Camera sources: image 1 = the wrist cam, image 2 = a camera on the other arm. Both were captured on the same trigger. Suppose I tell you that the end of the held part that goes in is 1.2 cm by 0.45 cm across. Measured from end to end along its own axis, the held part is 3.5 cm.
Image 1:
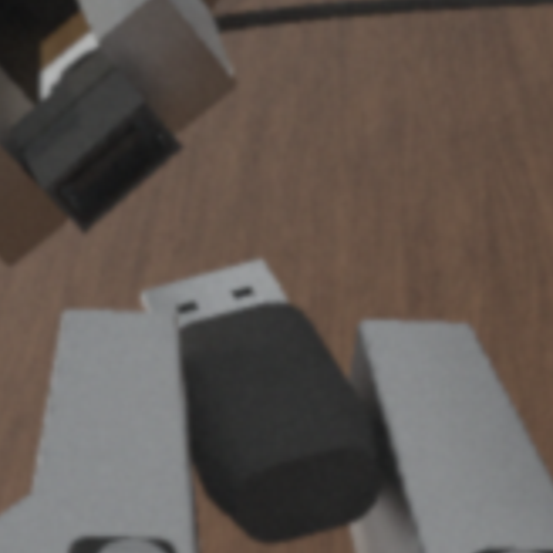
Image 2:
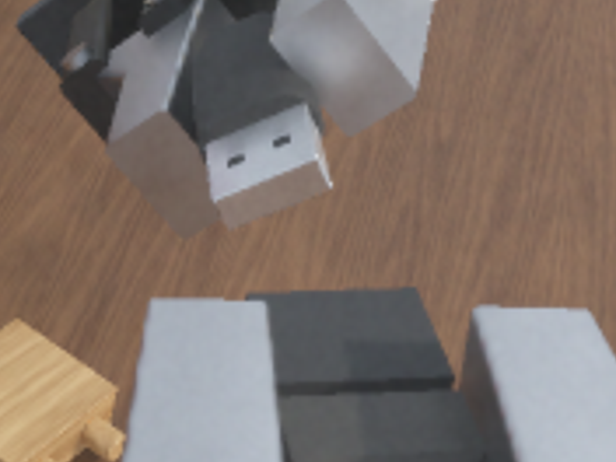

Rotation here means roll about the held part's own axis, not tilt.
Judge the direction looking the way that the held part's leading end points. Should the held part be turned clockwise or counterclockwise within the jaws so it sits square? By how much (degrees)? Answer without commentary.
15 deg clockwise
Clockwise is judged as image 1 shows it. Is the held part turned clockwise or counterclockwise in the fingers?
counterclockwise
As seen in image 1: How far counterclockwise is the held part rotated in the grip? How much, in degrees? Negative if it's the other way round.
15
